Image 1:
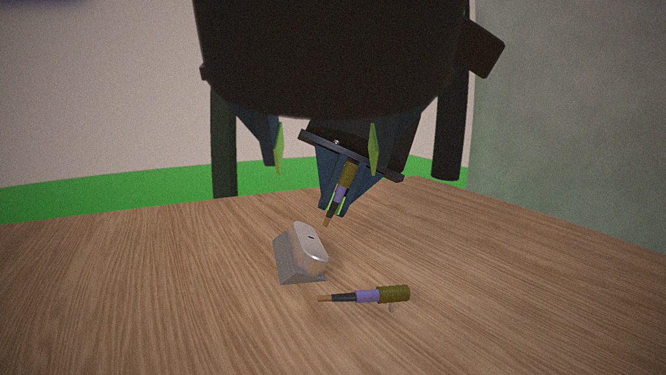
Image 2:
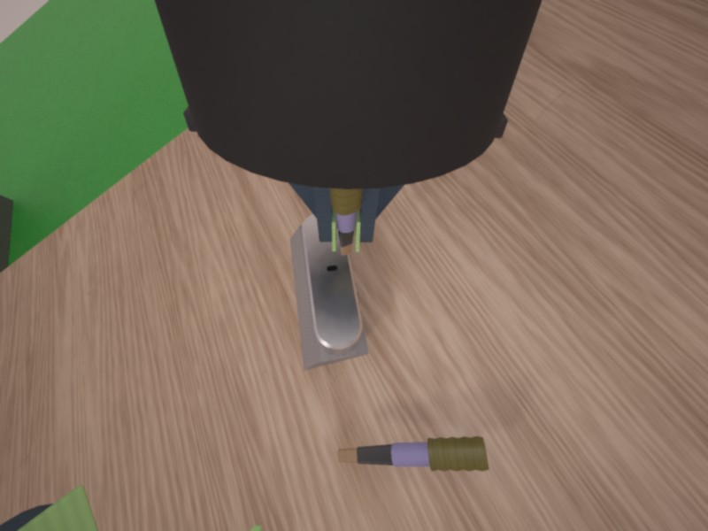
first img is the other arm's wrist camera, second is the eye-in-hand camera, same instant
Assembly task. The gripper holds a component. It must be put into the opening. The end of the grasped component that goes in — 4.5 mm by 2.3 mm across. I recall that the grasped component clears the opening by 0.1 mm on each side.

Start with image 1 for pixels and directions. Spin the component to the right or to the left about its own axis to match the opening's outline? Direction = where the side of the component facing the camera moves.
Left
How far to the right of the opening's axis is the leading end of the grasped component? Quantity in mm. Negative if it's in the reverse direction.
+5.8
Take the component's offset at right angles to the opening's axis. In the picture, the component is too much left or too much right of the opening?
Too much right
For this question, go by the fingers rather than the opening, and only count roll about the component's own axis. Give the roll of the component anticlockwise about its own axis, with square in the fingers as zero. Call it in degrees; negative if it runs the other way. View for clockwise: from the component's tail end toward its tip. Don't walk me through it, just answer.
+24.4
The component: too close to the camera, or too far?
Too far
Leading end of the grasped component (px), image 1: (324, 226)
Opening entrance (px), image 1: (311, 237)
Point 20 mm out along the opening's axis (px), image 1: (321, 214)
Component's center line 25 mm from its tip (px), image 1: (338, 196)
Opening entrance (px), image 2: (332, 268)
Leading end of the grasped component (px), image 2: (346, 252)
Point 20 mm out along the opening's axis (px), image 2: (330, 246)
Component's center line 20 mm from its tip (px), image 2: (346, 226)
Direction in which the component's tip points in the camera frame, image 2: [-0.02, 0.44, 0.90]
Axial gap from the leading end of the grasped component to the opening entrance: 11.7 mm
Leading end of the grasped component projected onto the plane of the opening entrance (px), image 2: (346, 264)
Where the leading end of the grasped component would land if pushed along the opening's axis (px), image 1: (318, 239)
